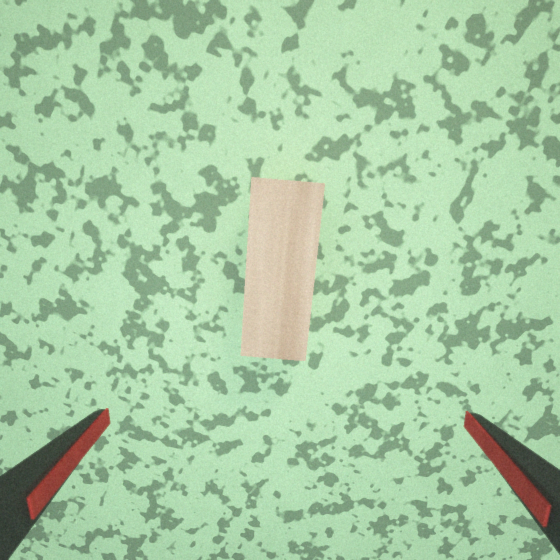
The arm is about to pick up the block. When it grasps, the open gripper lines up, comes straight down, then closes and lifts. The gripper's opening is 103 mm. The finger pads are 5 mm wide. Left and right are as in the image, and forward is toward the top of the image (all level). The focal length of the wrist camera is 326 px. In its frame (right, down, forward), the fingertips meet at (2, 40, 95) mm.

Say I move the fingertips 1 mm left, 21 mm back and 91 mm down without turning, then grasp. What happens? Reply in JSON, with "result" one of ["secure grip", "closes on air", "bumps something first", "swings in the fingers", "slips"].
{"result": "closes on air"}
